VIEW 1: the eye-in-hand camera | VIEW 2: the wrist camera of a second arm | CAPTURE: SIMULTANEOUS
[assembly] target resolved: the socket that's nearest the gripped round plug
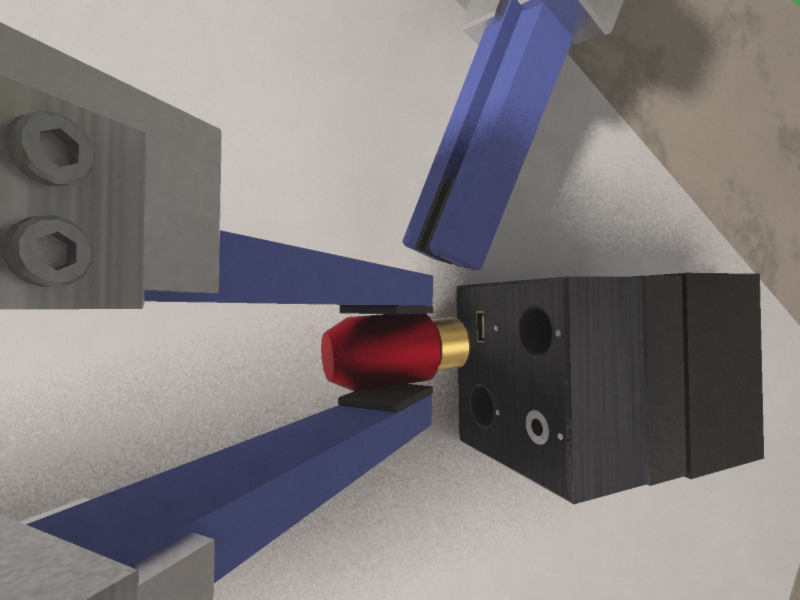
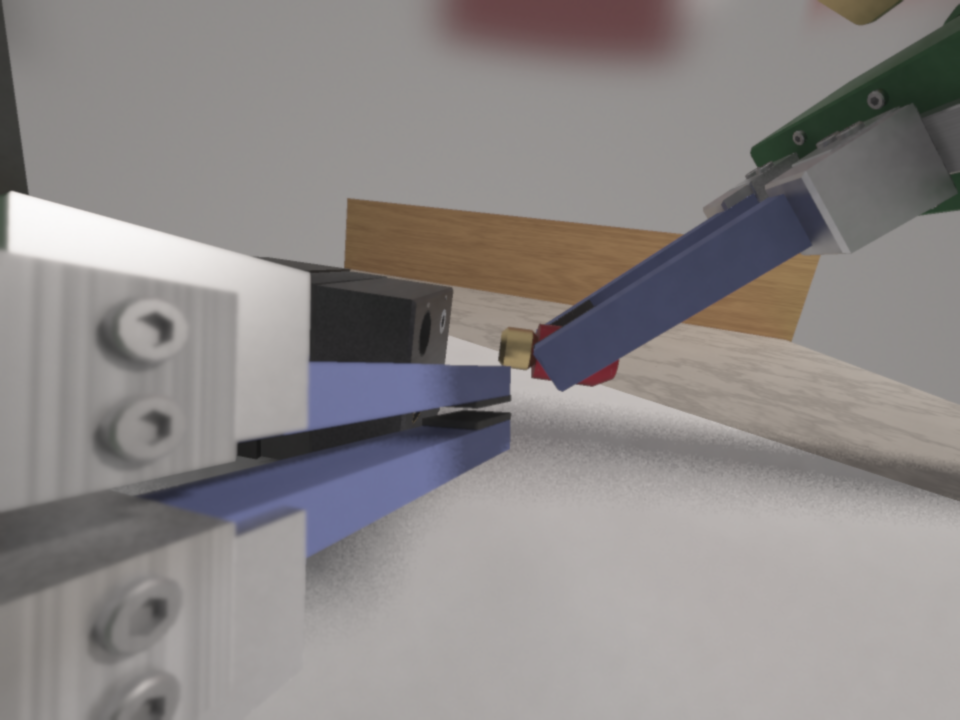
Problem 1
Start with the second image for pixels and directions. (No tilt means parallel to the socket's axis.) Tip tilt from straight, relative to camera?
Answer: 2.2° toward the camera.
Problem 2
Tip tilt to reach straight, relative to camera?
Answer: 2.2° away from the camera.
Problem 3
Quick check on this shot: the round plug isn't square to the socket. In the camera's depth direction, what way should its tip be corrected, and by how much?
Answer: Away from the camera, 2.2°
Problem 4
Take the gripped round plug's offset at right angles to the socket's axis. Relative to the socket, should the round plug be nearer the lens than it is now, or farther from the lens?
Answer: Nearer
